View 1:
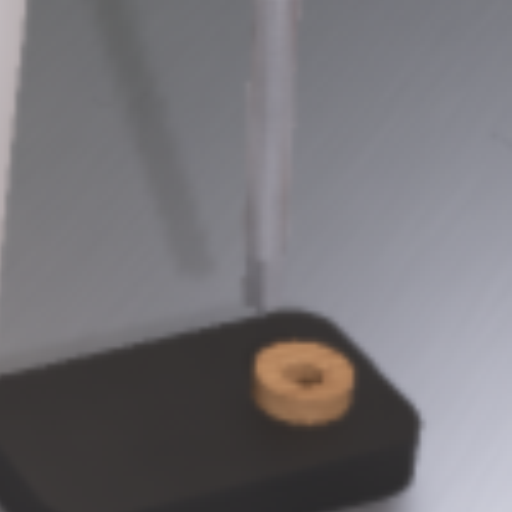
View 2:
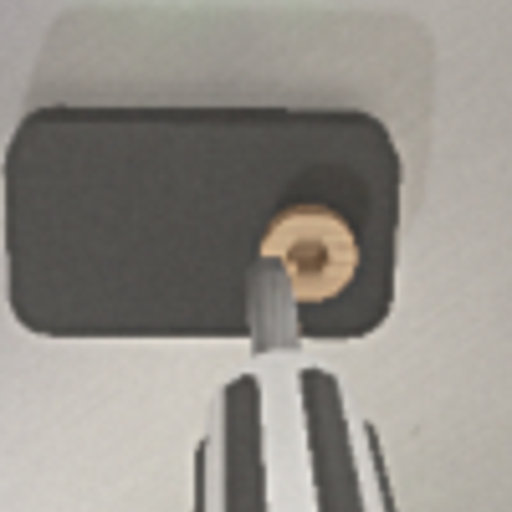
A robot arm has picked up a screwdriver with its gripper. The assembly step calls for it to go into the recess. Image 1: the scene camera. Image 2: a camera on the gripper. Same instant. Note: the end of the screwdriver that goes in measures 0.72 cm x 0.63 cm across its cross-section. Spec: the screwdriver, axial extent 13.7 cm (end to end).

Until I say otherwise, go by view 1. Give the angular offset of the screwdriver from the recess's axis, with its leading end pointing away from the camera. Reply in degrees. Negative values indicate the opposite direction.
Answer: -3
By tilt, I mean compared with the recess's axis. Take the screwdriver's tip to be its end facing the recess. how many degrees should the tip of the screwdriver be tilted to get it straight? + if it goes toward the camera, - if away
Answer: -3°
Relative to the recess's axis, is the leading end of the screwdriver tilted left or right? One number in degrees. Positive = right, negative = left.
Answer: 4
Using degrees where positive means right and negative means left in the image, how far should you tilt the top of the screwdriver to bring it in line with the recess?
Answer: 4°
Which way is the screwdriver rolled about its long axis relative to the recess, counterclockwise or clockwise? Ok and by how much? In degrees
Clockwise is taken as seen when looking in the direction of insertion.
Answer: Can't tell exactly from this view: probably between 4 deg clockwise and 26 deg counterclockwise. A closer look or another angle would help.
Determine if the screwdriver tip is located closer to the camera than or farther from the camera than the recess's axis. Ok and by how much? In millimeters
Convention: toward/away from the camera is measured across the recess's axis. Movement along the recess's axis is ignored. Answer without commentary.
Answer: Closer, 2.3 mm
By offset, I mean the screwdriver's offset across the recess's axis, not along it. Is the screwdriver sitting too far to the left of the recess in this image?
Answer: Yes
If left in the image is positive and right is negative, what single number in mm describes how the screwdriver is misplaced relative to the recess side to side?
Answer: +8.1 mm
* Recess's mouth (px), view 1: (304, 370)
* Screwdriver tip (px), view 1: (262, 302)
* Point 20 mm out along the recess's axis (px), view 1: (317, 270)
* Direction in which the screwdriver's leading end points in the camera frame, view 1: [0.00, 0.90, 0.43]
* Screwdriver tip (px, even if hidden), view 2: (268, 273)
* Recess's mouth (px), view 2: (309, 257)
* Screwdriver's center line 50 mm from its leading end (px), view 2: (280, 386)
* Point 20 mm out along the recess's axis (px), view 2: (319, 302)
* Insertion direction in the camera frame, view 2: [-0.03, -0.33, 0.95]
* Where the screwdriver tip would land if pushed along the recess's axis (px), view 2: (264, 243)
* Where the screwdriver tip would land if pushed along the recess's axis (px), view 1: (254, 371)
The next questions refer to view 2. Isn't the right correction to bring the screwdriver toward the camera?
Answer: No
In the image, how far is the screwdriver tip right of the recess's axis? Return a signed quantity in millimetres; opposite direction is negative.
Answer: -7.3
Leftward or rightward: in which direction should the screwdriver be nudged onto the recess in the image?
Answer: Rightward
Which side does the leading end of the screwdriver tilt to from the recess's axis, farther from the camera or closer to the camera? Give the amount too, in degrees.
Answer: Farther, 5 deg
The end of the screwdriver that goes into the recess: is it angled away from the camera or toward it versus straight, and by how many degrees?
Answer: Away from the camera, 5°
